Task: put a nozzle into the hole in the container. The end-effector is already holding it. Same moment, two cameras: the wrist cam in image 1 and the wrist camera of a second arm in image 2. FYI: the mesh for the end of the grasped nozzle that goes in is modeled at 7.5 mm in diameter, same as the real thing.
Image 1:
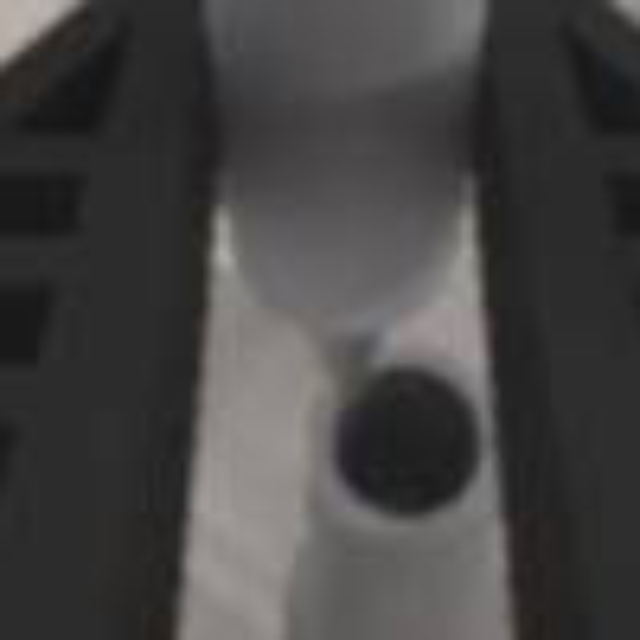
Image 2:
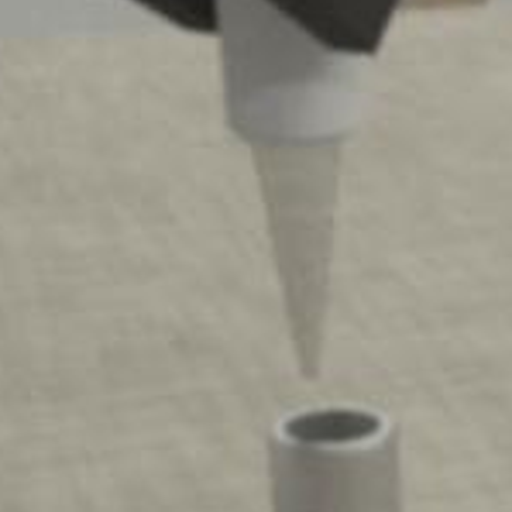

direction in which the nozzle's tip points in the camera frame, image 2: [0.00, 0.92, 0.39]
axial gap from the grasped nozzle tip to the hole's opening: 3.4 mm
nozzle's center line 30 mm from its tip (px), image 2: [289, 26]
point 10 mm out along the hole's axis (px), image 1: [410, 372]
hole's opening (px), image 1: [406, 440]
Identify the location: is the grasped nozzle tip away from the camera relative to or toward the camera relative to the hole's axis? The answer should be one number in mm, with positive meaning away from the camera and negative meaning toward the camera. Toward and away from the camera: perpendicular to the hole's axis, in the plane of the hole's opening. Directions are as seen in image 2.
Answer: 3.2
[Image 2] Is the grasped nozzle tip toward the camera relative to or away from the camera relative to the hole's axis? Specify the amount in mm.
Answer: away, 3.2 mm
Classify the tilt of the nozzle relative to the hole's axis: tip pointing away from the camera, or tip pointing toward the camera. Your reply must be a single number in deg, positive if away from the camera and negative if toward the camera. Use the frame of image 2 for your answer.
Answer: 0
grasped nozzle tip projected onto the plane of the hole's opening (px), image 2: [312, 414]
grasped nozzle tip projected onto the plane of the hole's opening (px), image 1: [345, 415]
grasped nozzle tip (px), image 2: [310, 376]
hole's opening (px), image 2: [332, 426]
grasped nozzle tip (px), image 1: [345, 392]
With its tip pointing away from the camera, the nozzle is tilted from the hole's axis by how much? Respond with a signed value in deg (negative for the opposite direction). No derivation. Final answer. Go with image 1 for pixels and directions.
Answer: 0
